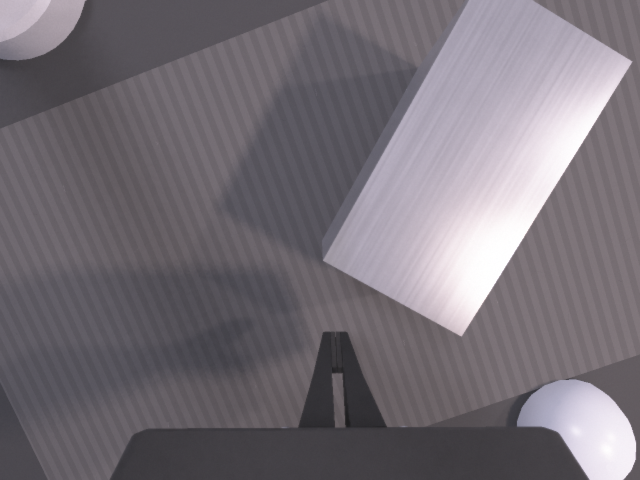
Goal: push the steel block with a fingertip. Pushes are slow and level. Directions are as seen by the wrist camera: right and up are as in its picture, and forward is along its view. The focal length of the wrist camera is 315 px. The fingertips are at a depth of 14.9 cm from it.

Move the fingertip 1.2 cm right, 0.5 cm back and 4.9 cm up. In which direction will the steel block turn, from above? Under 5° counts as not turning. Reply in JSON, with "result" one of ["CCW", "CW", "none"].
{"result": "CW"}

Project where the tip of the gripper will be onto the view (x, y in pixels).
(360, 231)

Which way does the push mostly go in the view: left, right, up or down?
up

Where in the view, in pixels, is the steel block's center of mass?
(435, 175)
